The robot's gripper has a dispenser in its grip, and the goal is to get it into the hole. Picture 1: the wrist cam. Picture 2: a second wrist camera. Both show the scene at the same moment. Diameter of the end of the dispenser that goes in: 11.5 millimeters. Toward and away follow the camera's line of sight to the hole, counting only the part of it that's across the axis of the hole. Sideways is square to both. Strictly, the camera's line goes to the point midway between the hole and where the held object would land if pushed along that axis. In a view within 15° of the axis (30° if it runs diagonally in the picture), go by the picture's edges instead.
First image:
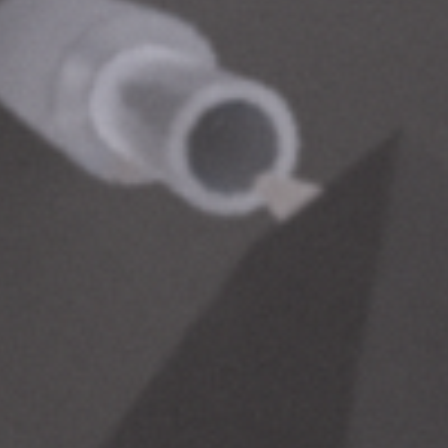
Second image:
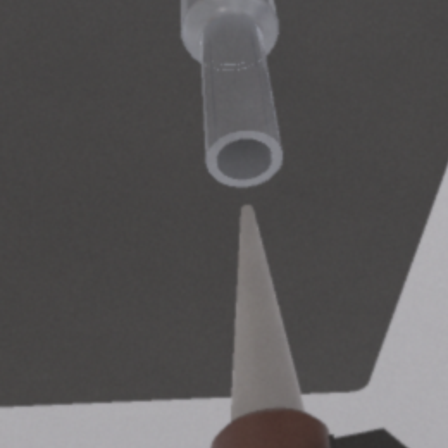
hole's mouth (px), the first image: (233, 147)
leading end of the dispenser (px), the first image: (264, 183)
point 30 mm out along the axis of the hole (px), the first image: (316, 191)
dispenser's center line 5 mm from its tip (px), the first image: (278, 192)
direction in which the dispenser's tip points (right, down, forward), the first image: [-0.43, -0.04, 0.90]
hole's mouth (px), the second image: (244, 159)
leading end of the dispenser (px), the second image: (247, 209)
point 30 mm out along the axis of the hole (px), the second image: (257, 278)
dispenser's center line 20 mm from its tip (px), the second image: (255, 296)
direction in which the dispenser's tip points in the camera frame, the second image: [-0.11, -0.56, 0.82]
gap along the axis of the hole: 15.3 mm
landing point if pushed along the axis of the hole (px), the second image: (241, 153)
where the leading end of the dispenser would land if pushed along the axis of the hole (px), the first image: (225, 161)
